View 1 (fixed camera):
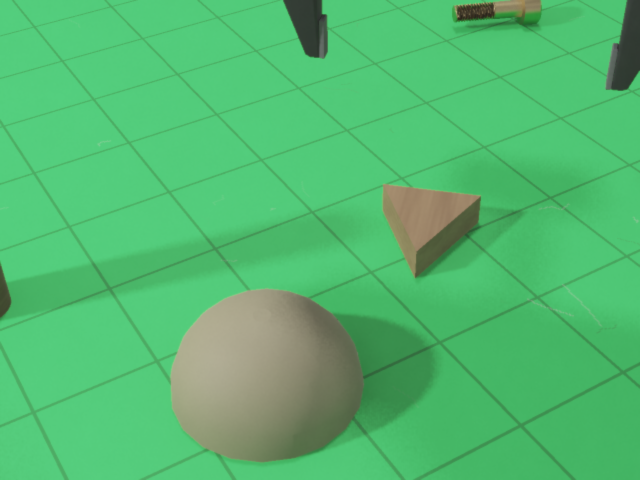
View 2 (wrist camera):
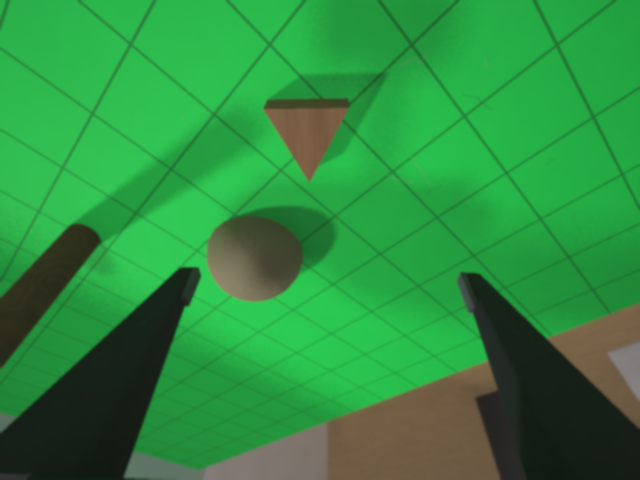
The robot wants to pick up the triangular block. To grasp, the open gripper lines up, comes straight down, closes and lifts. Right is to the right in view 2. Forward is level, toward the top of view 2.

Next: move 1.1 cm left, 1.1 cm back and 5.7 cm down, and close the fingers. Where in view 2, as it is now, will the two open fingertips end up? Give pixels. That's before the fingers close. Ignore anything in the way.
(215, 209) and (400, 211)

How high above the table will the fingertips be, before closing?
3.6 cm

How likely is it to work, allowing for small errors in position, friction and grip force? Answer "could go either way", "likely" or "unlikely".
unlikely
